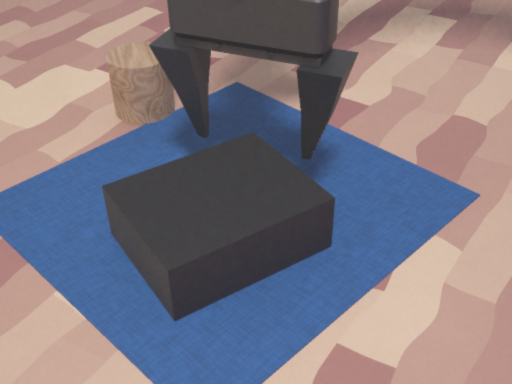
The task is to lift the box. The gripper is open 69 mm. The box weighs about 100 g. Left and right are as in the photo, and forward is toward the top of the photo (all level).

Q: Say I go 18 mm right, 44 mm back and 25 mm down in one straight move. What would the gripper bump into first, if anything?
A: The box
